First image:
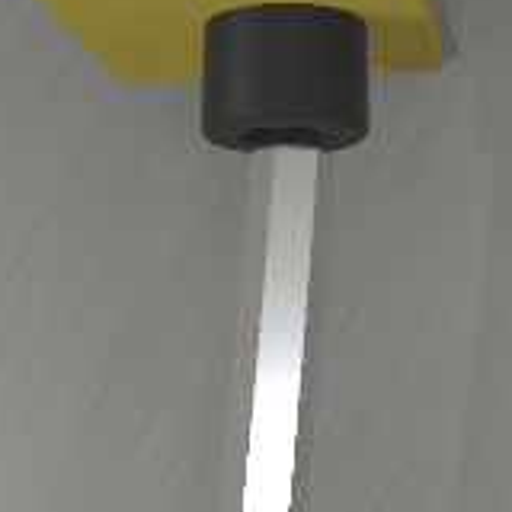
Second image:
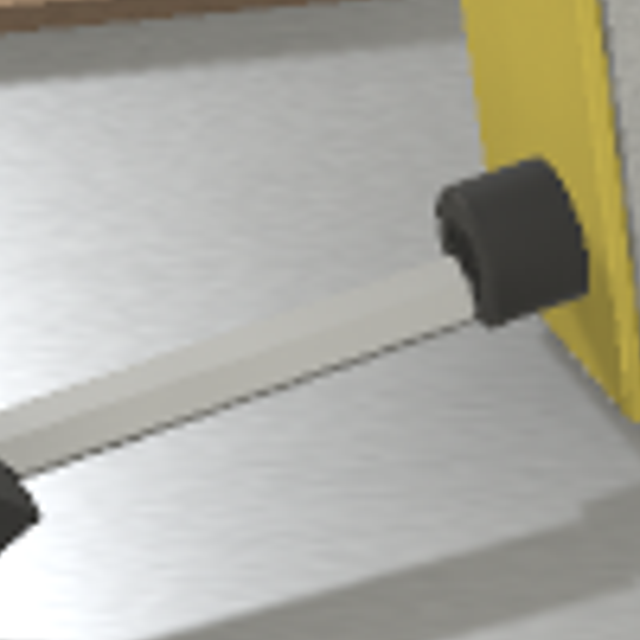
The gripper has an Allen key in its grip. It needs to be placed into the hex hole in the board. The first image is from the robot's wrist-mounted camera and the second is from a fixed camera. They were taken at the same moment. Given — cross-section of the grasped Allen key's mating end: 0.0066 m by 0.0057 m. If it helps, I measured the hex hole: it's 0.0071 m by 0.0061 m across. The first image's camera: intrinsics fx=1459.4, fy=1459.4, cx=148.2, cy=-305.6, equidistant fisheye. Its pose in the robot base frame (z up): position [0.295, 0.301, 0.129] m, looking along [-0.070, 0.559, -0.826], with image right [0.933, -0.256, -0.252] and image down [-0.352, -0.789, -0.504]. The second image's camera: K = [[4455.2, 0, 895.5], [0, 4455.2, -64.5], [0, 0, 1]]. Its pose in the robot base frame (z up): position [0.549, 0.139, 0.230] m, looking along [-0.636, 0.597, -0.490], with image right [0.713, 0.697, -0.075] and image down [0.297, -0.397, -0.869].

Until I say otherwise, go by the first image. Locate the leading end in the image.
[293, 150]
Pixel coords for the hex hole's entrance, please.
[284, 137]
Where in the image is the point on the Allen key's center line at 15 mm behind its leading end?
[278, 337]
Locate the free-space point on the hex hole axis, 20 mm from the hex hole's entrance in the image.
[280, 393]
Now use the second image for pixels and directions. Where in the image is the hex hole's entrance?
[464, 258]
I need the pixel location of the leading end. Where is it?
[465, 288]
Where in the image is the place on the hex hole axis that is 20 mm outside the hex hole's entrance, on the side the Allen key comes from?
[249, 332]
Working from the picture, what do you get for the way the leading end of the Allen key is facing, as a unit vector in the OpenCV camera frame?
[0.91, -0.30, 0.29]
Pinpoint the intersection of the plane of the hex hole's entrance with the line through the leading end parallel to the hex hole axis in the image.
[469, 287]
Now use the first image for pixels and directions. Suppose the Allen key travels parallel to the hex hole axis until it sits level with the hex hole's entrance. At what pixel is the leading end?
[293, 145]
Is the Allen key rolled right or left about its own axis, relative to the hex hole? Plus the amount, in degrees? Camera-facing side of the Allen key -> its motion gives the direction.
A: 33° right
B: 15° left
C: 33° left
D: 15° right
D
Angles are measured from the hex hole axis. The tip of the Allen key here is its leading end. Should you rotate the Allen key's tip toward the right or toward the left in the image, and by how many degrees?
Toward the left, 4°
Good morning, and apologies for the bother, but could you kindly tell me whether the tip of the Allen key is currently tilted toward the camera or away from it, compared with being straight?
Toward
